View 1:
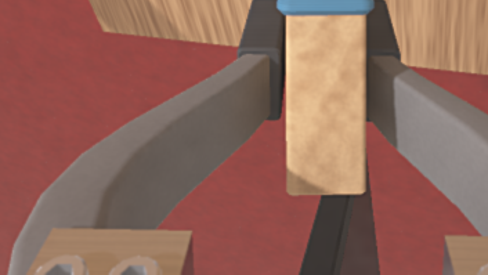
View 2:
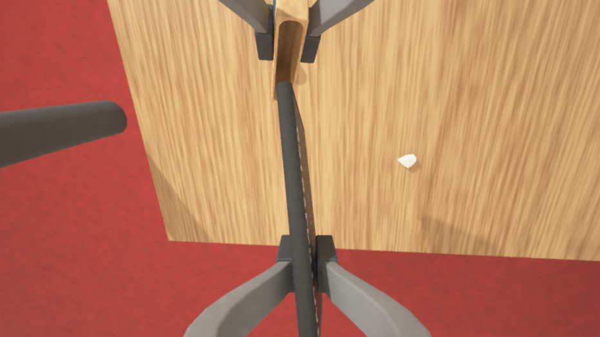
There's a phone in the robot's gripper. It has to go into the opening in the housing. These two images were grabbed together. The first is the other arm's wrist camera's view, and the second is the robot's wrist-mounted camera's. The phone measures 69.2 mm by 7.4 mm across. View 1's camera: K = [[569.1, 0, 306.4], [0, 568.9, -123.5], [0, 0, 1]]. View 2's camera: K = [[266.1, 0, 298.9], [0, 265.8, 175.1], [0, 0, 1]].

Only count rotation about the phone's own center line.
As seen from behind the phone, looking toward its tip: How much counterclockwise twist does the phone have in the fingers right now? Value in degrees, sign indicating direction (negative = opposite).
+4.5

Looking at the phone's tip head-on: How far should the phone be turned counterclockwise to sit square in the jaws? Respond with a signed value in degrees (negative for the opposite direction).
+4.5

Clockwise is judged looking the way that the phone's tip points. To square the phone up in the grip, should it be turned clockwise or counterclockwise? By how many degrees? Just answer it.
Clockwise, 4.5 degrees
